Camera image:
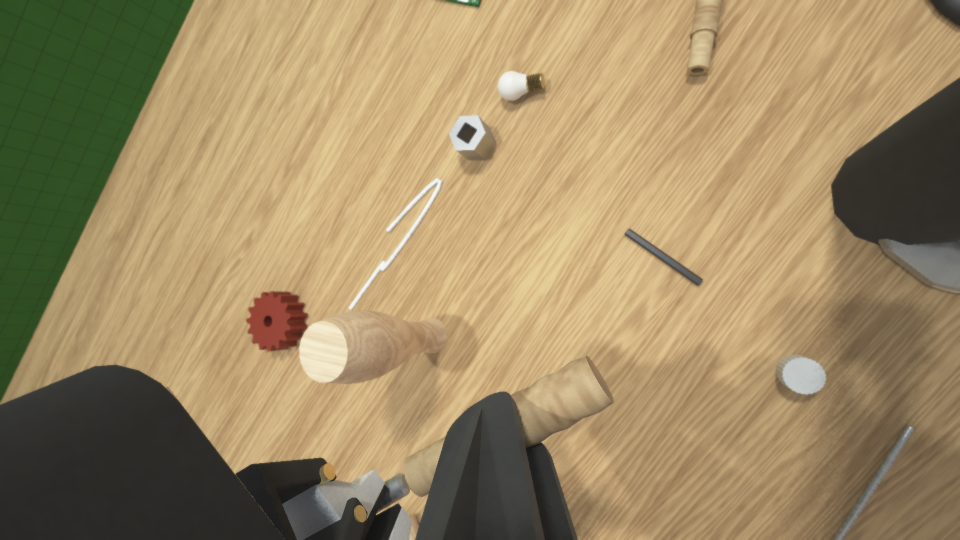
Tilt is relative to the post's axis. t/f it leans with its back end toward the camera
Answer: true
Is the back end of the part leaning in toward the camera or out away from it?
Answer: toward
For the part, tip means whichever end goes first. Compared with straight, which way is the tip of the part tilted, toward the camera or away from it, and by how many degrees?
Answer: Away from the camera, 7°
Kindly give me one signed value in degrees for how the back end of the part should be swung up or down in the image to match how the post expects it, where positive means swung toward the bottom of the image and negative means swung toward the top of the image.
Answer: -3°
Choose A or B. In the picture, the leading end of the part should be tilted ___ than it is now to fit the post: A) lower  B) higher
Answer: A
